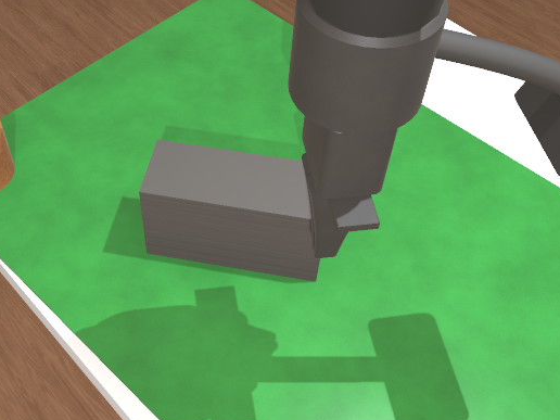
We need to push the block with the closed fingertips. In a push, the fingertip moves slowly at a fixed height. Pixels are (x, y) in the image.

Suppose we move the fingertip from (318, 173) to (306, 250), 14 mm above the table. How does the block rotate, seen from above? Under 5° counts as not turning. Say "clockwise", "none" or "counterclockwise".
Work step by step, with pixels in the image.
In the image, it goes mostly down.
The center of mass is at (237, 211). Projected to the push's height, it's at (236, 230).
The push's line passes right of the center of mass.
Pushing down, right of the center of mass, turns it clockwise.
Answer: clockwise
